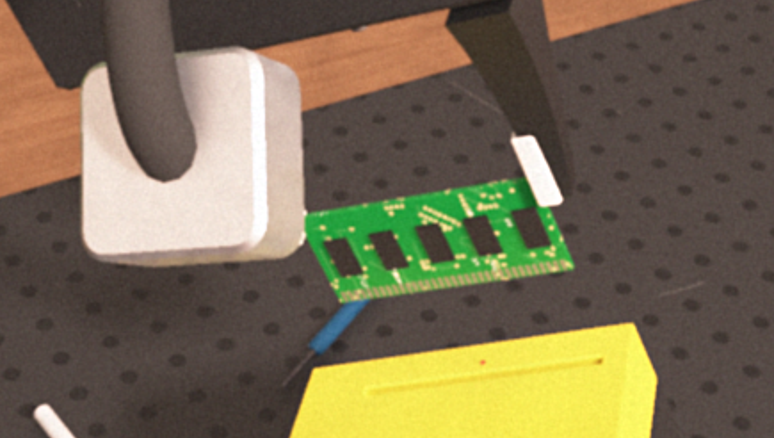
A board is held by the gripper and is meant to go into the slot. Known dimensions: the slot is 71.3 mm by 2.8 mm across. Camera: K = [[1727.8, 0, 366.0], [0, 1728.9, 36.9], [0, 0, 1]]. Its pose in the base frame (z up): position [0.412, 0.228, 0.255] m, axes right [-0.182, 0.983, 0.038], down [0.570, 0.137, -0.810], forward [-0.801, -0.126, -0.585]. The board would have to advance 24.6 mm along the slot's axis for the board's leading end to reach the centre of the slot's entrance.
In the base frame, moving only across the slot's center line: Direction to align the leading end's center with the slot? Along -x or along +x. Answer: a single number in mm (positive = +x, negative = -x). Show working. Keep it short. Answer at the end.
Move right ≈ -4.7 mm, along [-0.43, 0.82, 0.38]
Move farther from the camera ≈ -9.6 mm, along [-0.90, -0.38, -0.20]
x: -4.7 × -0.43 + -9.6 × -0.9 = 10.7 mm
Answer: 10.7
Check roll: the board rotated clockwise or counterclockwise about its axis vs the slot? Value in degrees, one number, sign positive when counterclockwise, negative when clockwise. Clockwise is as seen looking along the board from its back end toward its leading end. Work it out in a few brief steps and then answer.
Across its leading end, its midline runs from [346, 300] to [568, 268]
Matched to the slot, that would run from [346, 301] to [569, 267]
So it's rolled about 1° clockwise
Answer: -1
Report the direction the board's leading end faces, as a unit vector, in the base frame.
[0.01, 0.42, -0.91]
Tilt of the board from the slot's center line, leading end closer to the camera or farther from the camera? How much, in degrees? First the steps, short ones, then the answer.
Leading end at [454, 285]
30 mm back along its center line: [415, 203]
If it were straight, that would be at [414, 203]
The difference has a component of 0.7 px closer to the camera
At about 2.04 px/mm, that's 0.7 / 2.04 = 0.3 mm
Its back end leans asin(0.3 / 30) = 1° that way, so its leading end points farther from the camera
Answer: 1° farther
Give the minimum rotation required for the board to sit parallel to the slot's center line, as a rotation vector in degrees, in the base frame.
[0, -1, 0]
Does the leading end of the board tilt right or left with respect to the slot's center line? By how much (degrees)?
0°
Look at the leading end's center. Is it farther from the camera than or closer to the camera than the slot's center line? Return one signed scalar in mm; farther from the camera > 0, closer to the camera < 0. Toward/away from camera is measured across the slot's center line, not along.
9.6
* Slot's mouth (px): [480, 375]
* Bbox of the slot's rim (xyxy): [365, 355, 601, 394]
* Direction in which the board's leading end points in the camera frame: [0.38, 0.80, 0.47]
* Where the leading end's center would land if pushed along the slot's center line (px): [485, 348]
